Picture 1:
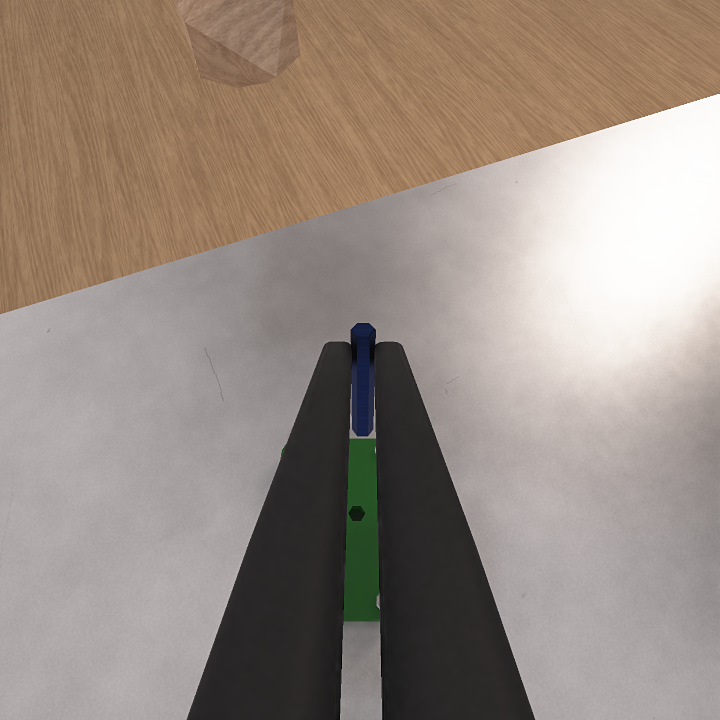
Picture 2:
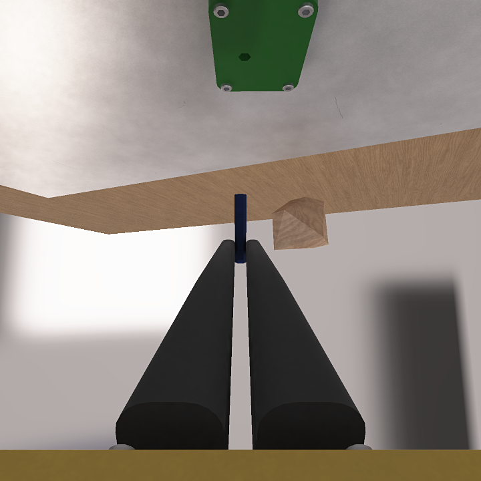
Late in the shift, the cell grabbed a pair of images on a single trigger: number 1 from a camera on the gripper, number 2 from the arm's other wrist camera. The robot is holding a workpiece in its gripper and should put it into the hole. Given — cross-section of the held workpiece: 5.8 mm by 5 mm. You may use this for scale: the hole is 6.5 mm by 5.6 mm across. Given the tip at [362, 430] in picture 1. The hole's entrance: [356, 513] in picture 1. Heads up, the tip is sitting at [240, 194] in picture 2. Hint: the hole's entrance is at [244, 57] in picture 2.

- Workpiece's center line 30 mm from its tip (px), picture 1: [363, 342]
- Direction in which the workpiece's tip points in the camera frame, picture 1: [0.00, 0.76, 0.65]

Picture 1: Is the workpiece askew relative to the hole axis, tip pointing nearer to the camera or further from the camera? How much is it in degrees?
Nearer, 18°

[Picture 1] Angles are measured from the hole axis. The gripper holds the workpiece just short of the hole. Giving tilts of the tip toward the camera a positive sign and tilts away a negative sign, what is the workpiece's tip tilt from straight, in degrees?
+18°
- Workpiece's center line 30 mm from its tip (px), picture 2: [240, 254]

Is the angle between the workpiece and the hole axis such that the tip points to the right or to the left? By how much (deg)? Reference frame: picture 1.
Left, 1°
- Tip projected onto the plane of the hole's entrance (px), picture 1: [363, 505]
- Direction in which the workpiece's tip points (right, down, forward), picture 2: [0.00, -0.99, -0.16]
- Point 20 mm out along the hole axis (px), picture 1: [355, 497]
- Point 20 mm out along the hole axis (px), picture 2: [244, 93]

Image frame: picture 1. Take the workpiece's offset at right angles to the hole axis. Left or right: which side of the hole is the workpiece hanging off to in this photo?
right

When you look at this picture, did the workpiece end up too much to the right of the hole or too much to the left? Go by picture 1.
right
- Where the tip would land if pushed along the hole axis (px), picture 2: [239, 60]
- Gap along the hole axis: 70.8 mm

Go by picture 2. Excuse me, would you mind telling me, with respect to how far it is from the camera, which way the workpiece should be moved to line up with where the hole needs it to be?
Nearer the camera

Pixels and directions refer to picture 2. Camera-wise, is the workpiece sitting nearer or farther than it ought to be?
farther

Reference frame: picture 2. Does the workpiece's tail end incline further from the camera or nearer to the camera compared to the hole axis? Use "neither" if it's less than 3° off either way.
Further

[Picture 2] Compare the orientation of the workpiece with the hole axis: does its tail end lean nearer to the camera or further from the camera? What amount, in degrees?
Further, 18°
